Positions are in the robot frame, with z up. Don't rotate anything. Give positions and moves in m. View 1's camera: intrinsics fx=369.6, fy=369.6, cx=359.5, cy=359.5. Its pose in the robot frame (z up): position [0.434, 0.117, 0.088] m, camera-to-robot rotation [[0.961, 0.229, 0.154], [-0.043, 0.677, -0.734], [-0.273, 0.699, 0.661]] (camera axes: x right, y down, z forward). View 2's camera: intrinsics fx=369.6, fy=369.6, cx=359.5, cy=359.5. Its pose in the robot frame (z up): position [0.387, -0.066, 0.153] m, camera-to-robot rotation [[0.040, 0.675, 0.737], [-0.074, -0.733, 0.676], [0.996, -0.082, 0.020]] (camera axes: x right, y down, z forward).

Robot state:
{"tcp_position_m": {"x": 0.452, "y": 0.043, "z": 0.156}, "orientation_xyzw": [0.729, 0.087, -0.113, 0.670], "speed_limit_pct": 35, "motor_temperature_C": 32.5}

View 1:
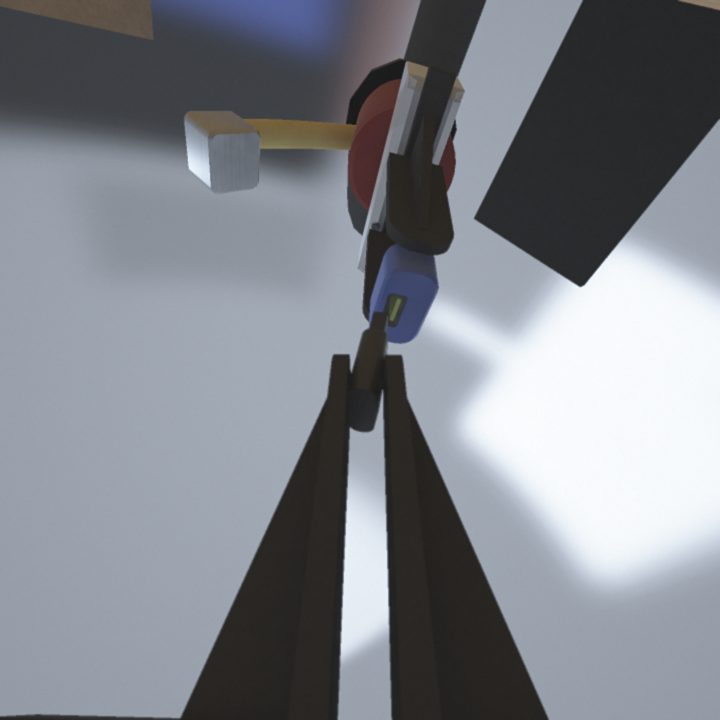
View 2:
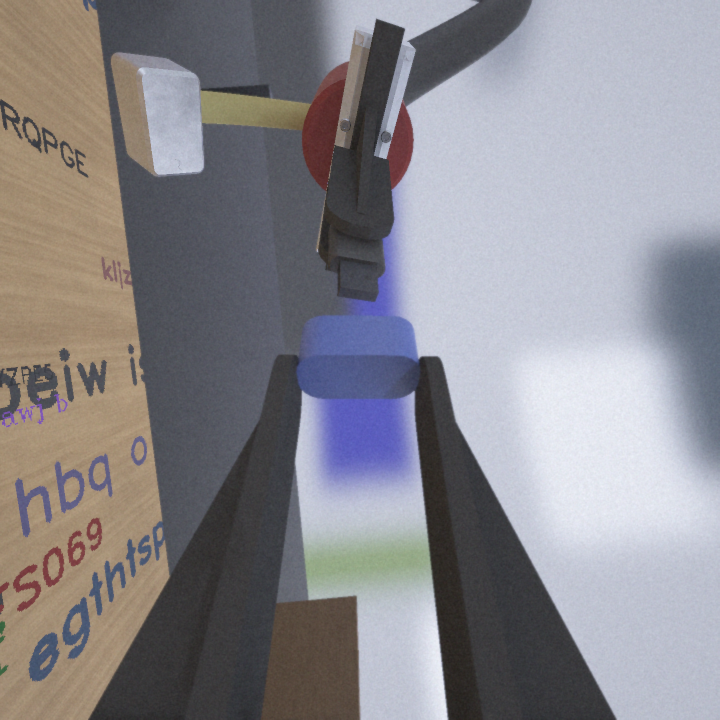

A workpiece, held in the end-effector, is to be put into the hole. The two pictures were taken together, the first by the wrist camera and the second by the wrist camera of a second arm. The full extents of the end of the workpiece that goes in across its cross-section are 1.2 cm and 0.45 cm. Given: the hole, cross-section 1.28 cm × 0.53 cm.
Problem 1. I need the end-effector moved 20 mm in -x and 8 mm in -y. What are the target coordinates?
{"x": 0.432, "y": 0.035, "z": 0.156}

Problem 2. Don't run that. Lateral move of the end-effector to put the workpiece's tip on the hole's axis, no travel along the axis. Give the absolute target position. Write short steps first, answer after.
Now at {"x": 0.452, "y": 0.043, "z": 0.156}
Move by {"x": 0.004, "y": 0.000, "z": 0.001}
x: 0.452 + 0.004 = 0.456
y: 0.043 + 0.000 = 0.043
z: 0.156 + 0.001 = 0.157
Final answer: {"x": 0.456, "y": 0.043, "z": 0.157}
